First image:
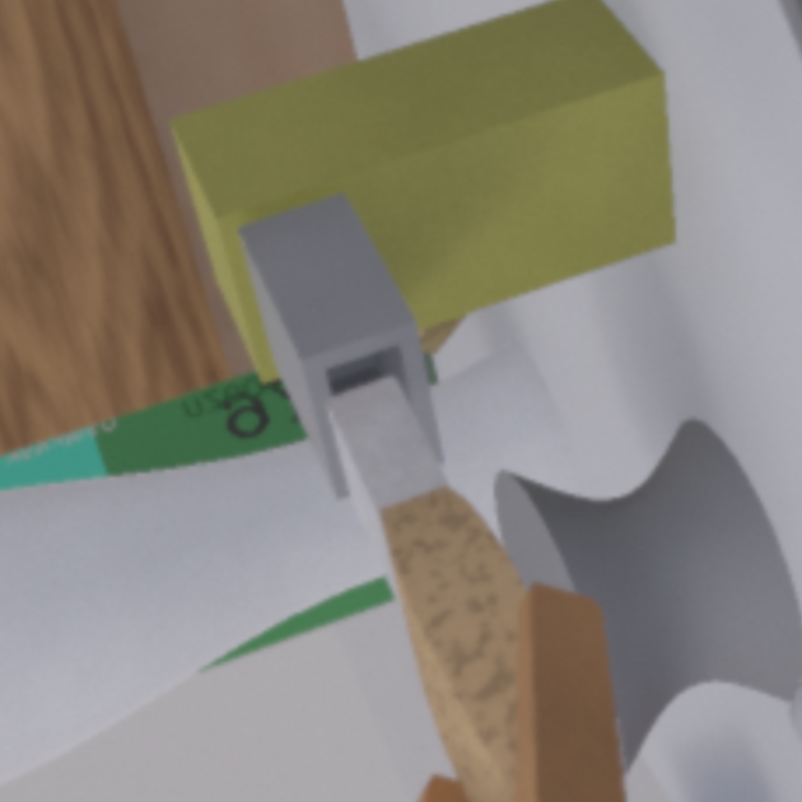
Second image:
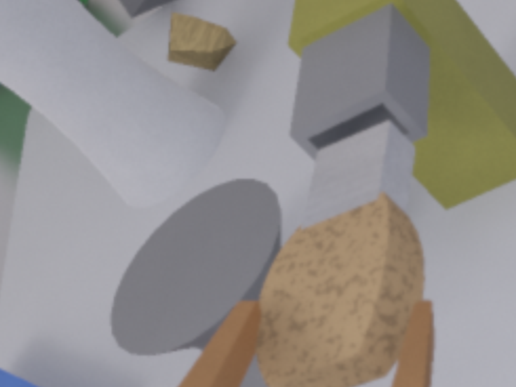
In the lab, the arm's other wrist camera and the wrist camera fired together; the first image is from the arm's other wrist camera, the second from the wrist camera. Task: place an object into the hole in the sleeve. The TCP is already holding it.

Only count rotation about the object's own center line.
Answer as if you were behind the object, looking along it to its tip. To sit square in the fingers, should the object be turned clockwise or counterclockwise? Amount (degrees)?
clockwise, 29°
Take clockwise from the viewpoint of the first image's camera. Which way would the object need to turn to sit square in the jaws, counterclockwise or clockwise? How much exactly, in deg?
clockwise, 29°
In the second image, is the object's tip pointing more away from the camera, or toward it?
away
